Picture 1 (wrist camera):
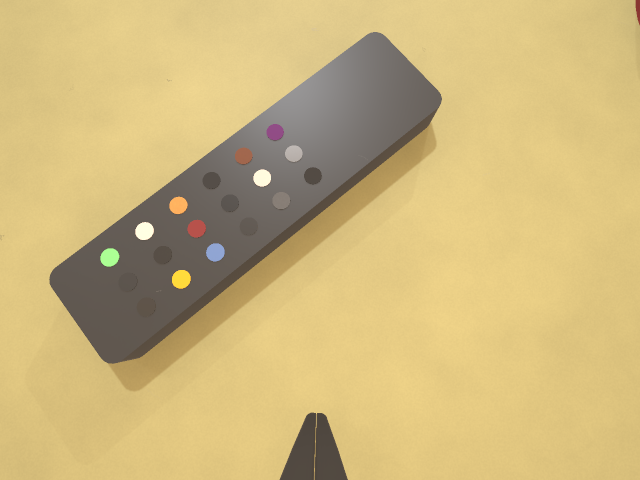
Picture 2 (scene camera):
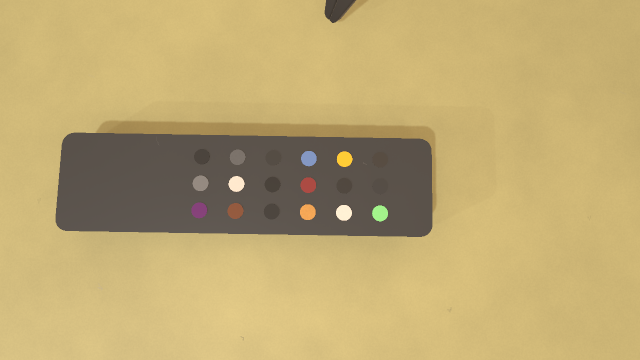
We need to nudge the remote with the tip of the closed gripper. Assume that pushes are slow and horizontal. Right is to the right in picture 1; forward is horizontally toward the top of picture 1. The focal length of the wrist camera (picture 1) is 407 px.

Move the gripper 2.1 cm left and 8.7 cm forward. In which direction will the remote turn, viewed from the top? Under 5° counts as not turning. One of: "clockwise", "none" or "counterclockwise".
none

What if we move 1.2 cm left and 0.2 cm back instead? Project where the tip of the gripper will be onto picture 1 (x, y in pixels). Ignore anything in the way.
(285, 423)
